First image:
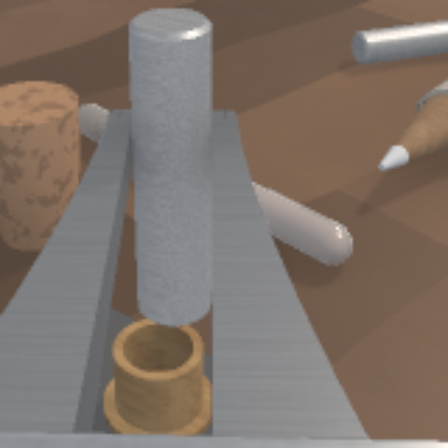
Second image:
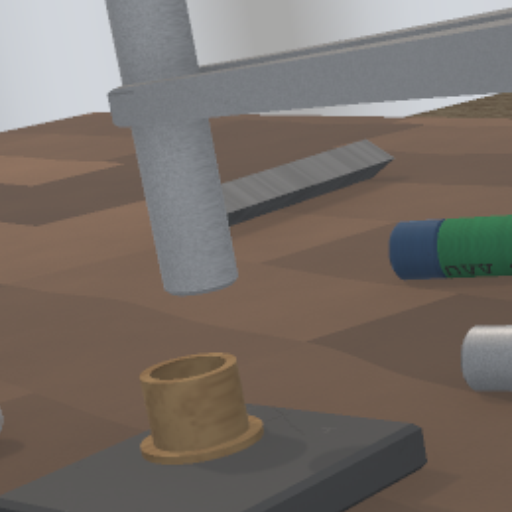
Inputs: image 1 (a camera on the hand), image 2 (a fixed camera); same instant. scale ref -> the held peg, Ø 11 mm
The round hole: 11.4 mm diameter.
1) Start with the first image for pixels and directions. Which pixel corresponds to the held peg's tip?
[174, 305]
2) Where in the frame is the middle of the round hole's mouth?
[158, 347]
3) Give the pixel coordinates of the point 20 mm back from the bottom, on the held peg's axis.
[172, 191]
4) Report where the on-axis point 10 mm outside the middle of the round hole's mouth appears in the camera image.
[156, 296]
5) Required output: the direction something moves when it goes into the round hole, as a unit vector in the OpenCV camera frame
[0.02, 0.92, 0.38]
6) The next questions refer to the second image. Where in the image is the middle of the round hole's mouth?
[188, 367]
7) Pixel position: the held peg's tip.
[202, 287]
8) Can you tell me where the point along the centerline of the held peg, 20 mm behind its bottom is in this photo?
[175, 152]
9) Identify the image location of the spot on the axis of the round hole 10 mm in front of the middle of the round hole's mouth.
[174, 302]
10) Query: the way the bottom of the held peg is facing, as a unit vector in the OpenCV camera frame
[0.15, 0.94, 0.31]
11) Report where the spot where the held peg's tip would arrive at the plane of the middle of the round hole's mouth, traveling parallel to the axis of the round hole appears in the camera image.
[216, 359]
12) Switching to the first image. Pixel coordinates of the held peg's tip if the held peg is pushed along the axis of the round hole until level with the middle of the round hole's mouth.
[175, 363]
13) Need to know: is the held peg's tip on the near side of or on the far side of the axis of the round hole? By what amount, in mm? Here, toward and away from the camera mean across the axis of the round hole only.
3.9 mm to the near side
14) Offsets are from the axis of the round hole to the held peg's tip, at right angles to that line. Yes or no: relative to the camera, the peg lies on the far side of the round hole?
No
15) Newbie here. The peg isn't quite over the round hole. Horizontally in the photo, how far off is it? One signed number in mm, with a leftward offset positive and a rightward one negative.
-2.7 mm
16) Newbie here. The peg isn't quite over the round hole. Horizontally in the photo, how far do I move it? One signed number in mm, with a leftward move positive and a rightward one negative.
+2.7 mm
